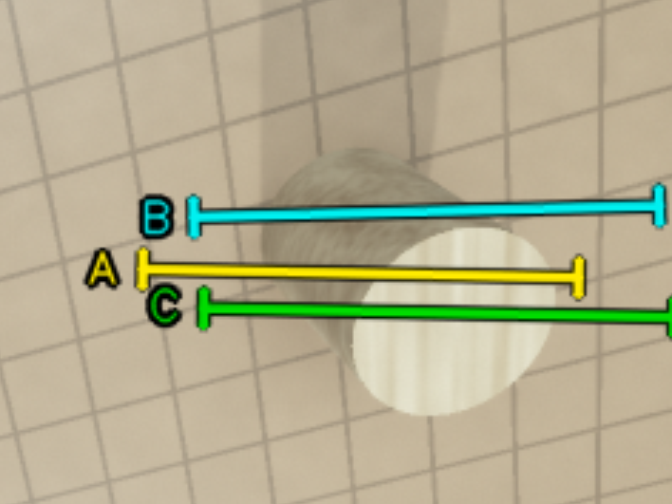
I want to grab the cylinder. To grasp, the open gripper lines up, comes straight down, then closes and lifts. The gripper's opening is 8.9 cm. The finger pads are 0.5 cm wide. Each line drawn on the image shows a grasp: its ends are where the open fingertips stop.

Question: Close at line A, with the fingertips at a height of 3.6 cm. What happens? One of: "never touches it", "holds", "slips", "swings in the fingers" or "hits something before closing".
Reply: holds
